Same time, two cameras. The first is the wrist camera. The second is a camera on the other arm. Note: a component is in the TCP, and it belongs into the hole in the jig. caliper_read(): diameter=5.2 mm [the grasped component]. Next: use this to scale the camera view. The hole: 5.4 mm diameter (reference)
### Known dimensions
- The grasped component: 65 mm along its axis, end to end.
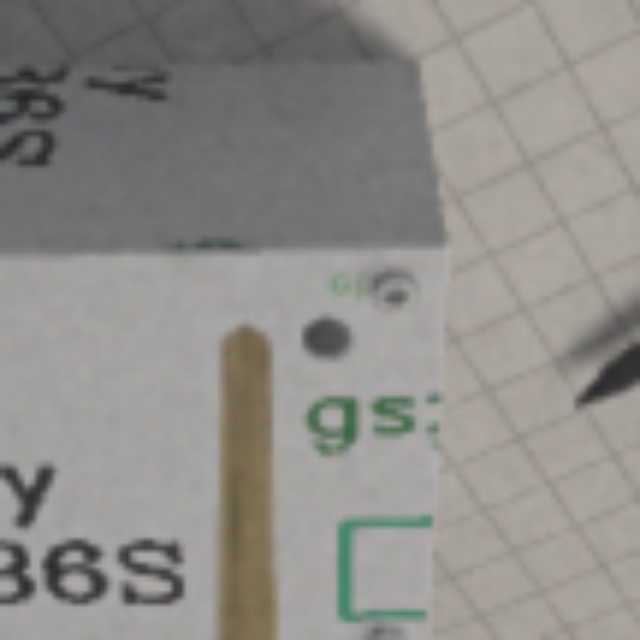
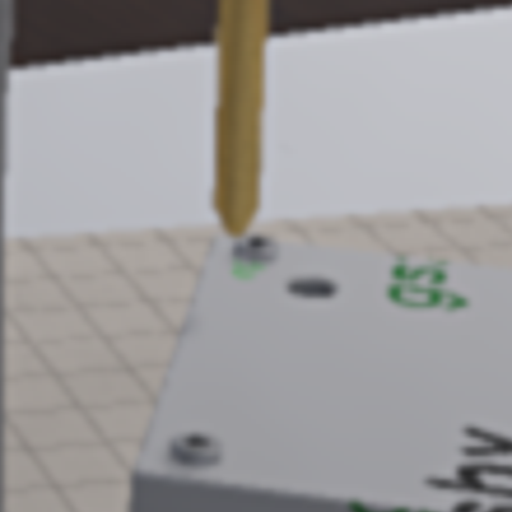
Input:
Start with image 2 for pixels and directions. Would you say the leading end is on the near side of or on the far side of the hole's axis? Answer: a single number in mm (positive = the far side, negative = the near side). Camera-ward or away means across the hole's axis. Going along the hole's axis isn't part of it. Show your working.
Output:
Image 2: leading end at (235, 233), hole at (310, 286)
Image 1: leading end at (246, 331), hole at (326, 339)
Let g be the gap along the axis, d the offset away from image 2's camera, and s the offset to the right in image 2
s ≈ -8.7 mm
In image 2 it looks 4.9 mm out along the axis: 0.92 g + 0.38 d + 0.01 s = 4.9
In image 1 it looks -8.2 mm across the axis (right is positive): 1.0 d + 0.03 s = -8.2
Solving: g = 8.7 mm, d = -7.9 mm
So: -7.9

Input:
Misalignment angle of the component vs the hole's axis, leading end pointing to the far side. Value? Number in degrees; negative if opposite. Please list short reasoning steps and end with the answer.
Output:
Leading end at (235, 233)
20 mm back along its center line: (241, 56)
If it were straight, that would be at (253, 58)
The difference has a component of 0.9 px to the far side
At about 2.99 px/mm, that's 0.9 / 2.99 = 0.3 mm
Its tail end leans asin(0.3 / 20) = 1° that way, so its leading end points to the near side
So: -1

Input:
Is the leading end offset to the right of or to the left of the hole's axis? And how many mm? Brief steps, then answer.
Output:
Leading end at (235, 233), hole at (310, 286)
Gap along the axis ≈ 8.6 mm
Pushed straight in, it lands at (228, 306)
Its miss has a component of 79.7 px left
Scale that way ≈ 9.16 px/mm
Offset = 79.7 / 9.16 = 8.7 mm
So: 8.7 mm left
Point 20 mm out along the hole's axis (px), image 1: (331, 462)
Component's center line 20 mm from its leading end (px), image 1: (246, 451)
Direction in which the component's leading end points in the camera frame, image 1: [0.00, -0.39, 0.92]
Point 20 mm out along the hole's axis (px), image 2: (329, 117)
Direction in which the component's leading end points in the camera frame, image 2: [0.04, 0.91, 0.41]
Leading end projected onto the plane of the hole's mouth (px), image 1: (246, 282)

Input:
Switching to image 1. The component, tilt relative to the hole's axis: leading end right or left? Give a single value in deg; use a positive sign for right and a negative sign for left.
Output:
-1
